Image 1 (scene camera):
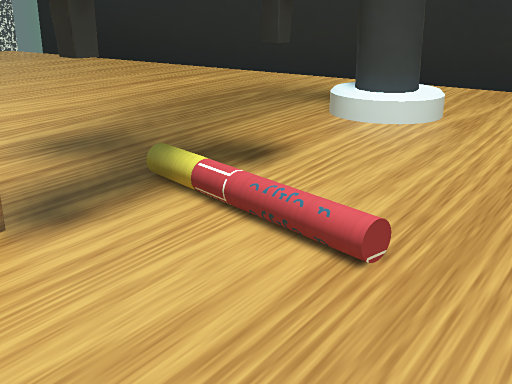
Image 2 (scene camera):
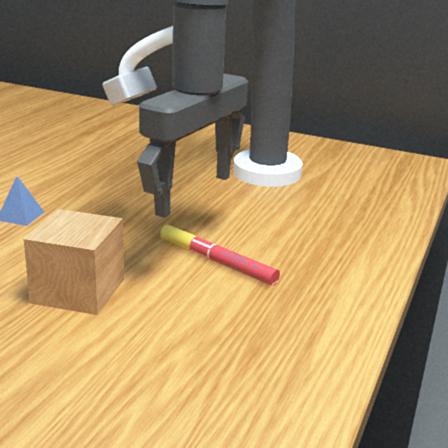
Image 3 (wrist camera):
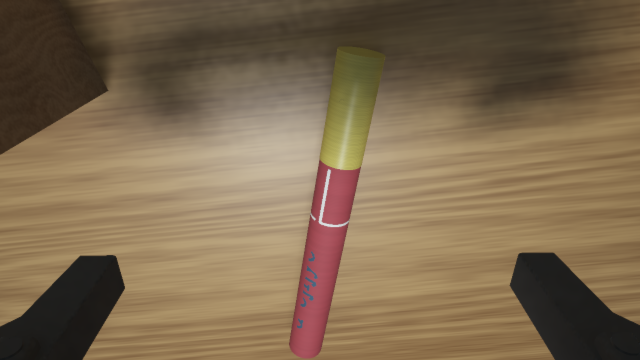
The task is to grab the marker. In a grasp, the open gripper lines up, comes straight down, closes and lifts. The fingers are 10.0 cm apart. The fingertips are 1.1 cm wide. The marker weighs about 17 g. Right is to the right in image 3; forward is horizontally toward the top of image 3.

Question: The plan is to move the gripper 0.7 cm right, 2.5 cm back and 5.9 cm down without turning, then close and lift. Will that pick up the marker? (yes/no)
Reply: yes
